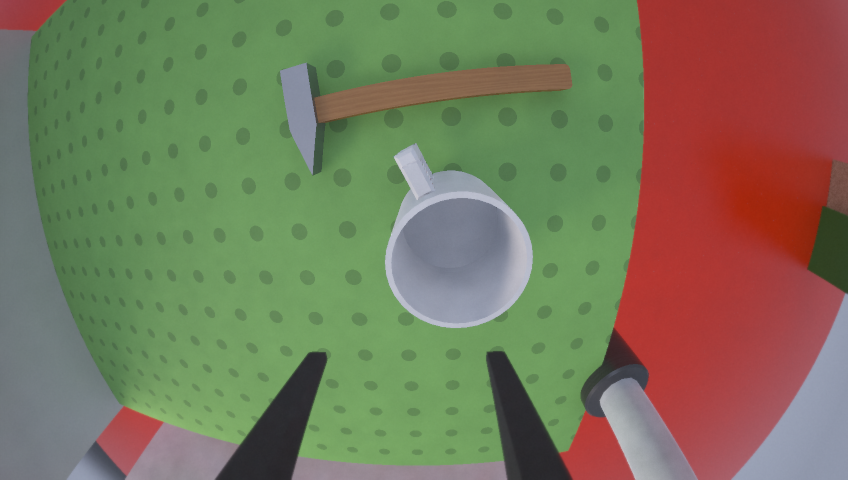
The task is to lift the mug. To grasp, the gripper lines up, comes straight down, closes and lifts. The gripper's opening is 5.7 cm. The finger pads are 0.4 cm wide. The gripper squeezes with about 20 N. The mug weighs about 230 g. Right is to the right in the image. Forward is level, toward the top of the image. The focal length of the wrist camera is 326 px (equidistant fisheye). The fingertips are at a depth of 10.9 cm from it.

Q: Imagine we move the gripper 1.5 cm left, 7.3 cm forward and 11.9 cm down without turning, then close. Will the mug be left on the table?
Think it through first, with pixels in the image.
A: Open fingertips: (347, 135) and (436, 131)
Their height above the table: 4.8 cm
Way in: clear.
Between the pads: nothing. They close 0.6 cm to the side of it.
Answer: Yes
